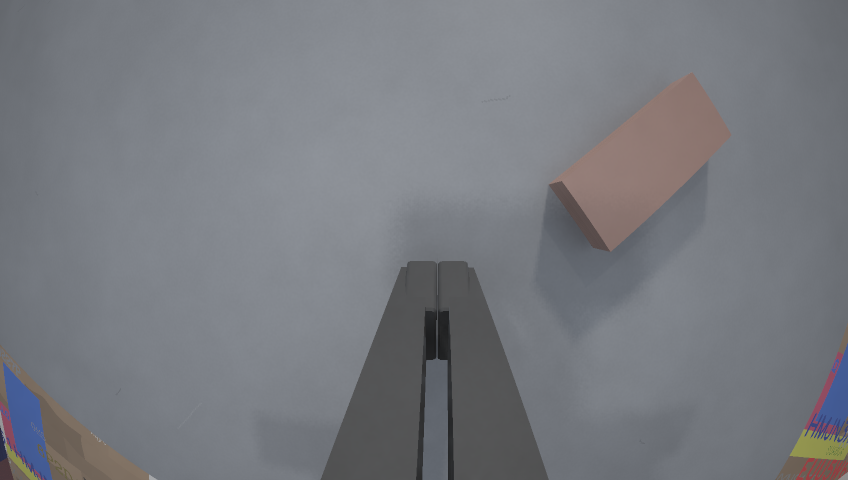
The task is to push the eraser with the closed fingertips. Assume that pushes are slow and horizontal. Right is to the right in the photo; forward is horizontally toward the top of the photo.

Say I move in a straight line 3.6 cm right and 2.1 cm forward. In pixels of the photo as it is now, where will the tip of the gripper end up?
(582, 200)

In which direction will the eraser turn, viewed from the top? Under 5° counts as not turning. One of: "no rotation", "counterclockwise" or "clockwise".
no rotation
